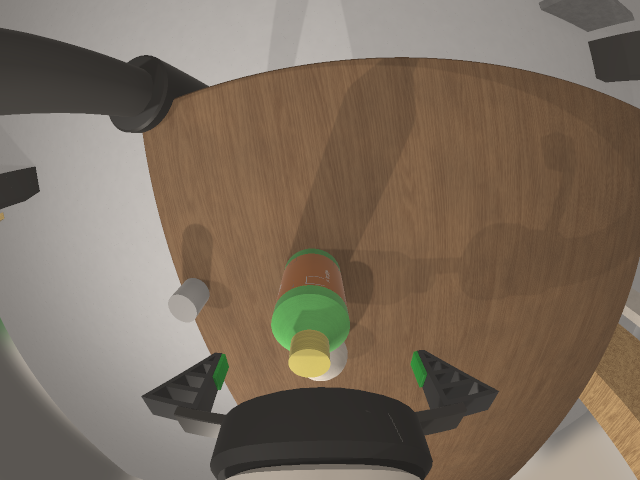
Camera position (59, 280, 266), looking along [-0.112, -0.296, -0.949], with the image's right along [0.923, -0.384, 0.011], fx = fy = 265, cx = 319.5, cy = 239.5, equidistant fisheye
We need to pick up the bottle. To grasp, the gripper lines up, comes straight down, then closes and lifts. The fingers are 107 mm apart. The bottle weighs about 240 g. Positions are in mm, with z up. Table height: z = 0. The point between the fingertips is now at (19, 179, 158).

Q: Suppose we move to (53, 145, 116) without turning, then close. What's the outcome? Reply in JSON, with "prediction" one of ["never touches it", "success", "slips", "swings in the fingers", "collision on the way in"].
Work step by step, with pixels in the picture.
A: Open fingertips: (307, 342) and (444, 333)
Their height above the table: 116 mm
Way in: a finger hits the bottle at (306, 357).
Answer: {"prediction": "collision on the way in"}
